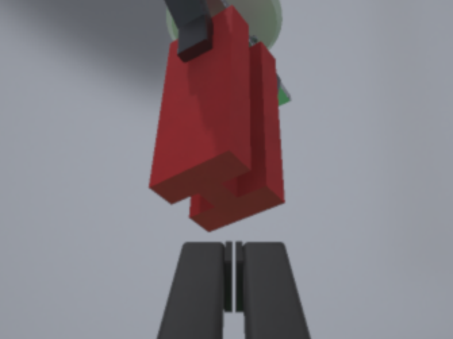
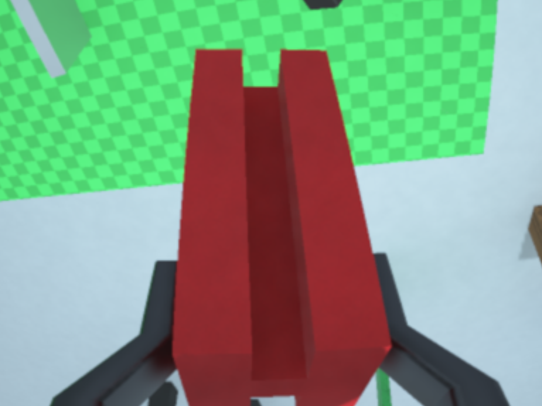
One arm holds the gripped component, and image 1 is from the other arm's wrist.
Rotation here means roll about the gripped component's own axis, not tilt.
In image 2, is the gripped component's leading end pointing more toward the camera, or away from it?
away

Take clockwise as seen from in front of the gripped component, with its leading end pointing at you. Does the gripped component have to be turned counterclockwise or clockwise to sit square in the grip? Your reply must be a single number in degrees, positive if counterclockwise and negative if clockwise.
-4

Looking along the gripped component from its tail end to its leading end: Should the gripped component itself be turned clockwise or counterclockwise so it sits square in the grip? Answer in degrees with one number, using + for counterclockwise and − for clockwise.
4

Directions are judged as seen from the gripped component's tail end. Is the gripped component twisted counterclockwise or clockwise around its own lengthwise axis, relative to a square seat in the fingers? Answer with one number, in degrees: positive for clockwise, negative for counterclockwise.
4
